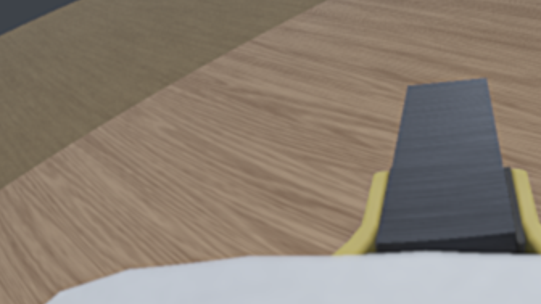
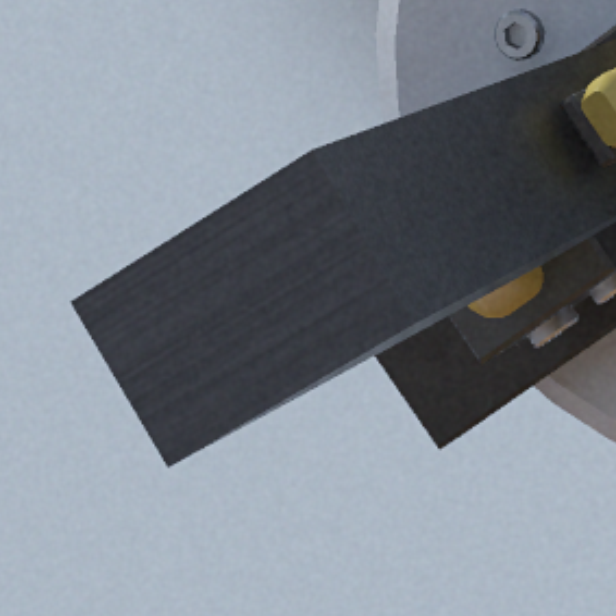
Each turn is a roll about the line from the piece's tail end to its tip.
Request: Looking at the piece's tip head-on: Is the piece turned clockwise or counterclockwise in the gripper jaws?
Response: clockwise
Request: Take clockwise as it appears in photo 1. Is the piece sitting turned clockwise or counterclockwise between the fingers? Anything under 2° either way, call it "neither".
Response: counterclockwise
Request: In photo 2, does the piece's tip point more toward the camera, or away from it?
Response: toward
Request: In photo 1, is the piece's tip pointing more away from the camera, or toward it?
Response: away
